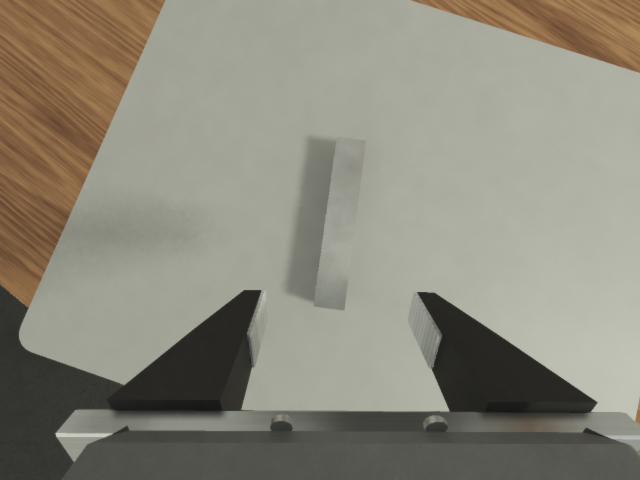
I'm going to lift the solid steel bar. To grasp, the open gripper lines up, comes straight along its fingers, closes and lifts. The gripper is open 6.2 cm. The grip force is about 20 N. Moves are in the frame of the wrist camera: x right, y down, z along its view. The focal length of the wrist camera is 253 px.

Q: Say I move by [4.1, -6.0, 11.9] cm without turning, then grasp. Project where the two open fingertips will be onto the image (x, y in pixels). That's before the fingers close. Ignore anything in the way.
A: [339, 204] and [408, 205]

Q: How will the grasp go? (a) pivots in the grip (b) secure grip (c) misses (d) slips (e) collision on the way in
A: e

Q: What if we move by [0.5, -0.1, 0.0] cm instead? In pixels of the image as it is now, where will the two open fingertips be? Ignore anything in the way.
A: [277, 303] and [421, 304]

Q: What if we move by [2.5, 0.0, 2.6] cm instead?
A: [323, 292] and [439, 293]

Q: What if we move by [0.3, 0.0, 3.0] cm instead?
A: [283, 290] and [396, 291]

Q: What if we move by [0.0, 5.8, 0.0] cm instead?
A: [266, 440] and [409, 441]

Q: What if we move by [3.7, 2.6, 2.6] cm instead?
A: [346, 340] and [461, 341]

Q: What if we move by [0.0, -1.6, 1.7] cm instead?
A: [273, 264] and [397, 266]

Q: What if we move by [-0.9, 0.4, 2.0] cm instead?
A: [256, 302] and [378, 304]

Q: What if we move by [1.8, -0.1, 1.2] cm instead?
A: [309, 296] and [439, 297]
